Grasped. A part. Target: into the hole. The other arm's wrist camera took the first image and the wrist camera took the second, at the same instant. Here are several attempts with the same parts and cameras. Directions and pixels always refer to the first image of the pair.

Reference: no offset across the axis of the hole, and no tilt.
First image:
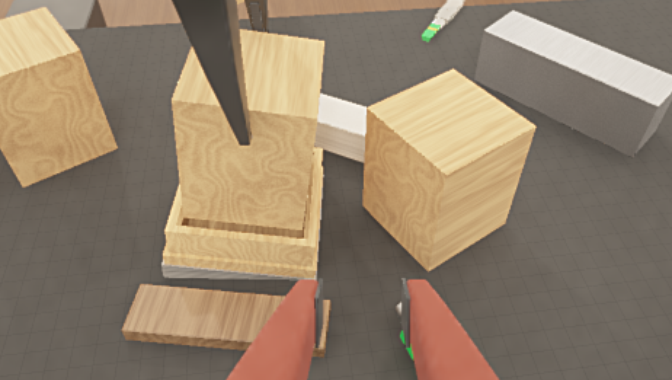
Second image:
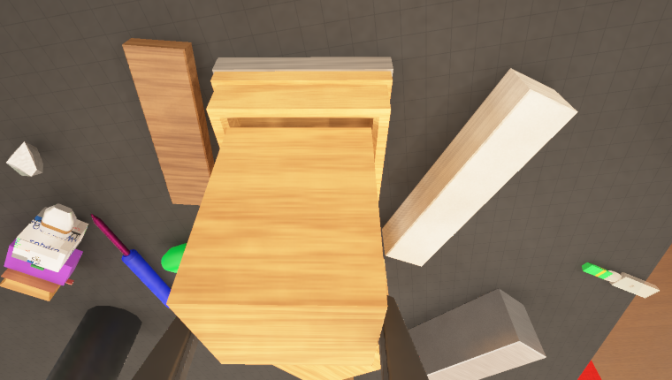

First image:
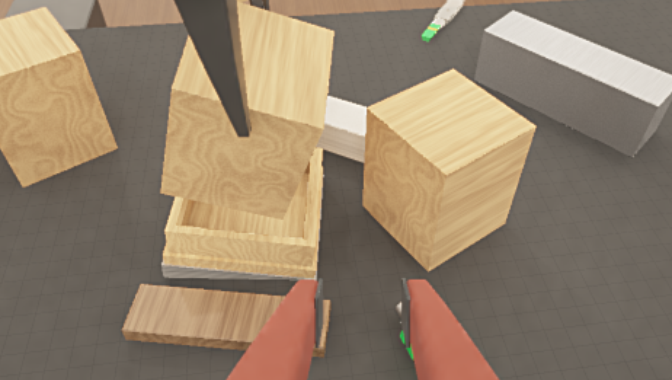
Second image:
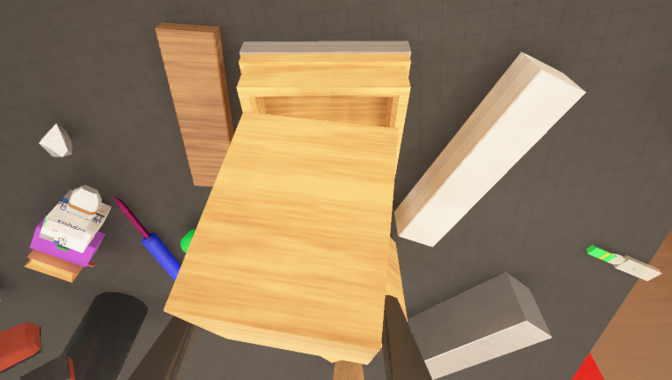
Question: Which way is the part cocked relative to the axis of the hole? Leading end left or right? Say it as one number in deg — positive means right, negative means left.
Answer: -9
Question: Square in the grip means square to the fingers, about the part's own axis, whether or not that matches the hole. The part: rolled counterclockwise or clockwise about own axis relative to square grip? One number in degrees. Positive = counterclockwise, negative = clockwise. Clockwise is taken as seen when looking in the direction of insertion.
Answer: +1
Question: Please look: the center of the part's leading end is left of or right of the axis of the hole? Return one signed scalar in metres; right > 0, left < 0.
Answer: -0.0088
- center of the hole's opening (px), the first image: (251, 185)
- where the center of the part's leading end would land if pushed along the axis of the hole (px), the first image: (233, 184)
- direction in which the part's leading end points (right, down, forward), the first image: [-0.33, 0.52, 0.79]
